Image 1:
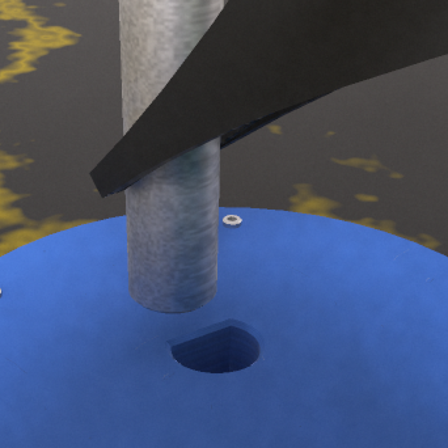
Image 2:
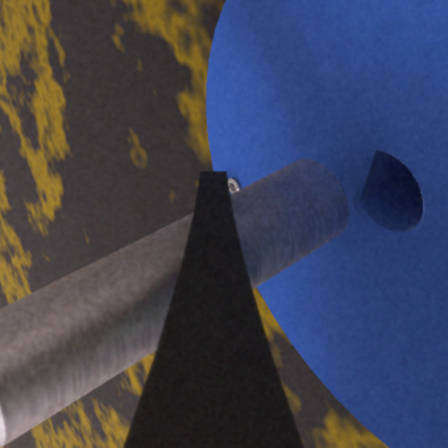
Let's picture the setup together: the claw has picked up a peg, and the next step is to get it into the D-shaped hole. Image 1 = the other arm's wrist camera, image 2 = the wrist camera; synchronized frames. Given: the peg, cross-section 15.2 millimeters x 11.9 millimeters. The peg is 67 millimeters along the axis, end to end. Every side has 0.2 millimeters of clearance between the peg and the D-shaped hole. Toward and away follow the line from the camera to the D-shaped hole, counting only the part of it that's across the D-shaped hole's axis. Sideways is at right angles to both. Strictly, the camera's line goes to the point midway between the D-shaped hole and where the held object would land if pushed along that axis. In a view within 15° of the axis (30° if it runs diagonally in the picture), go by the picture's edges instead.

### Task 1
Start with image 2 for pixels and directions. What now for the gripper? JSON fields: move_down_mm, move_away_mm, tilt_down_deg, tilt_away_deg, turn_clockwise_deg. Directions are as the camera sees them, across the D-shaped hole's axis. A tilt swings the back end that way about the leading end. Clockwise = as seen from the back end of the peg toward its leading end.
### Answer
{"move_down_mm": 5.2, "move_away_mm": -7.2, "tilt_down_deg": 0, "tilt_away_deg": 0, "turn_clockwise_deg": 12}
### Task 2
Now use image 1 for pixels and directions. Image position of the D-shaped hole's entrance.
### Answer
[215, 344]
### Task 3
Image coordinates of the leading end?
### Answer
[172, 293]
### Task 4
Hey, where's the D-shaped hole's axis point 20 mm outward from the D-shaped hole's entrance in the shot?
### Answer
[218, 241]
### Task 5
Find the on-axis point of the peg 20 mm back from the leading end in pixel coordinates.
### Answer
[172, 186]
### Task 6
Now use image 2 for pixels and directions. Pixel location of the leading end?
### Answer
[320, 195]
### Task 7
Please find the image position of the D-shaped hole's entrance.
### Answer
[383, 193]
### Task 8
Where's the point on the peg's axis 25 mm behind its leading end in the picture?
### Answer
[218, 252]
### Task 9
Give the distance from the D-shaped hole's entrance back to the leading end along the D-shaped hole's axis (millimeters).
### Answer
7.2
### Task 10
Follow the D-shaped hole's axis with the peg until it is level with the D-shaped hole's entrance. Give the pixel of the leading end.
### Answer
[345, 181]
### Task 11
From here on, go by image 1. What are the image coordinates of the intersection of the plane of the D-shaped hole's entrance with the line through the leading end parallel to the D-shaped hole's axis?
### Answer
[172, 328]
